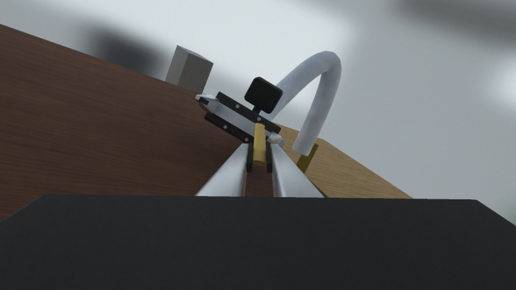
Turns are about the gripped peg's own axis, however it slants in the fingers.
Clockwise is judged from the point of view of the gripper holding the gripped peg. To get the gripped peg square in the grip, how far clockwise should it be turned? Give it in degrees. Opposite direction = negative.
-14.9
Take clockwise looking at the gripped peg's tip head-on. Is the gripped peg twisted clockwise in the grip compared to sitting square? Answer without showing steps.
no
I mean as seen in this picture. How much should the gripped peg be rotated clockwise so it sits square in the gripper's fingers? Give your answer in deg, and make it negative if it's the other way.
-14.9
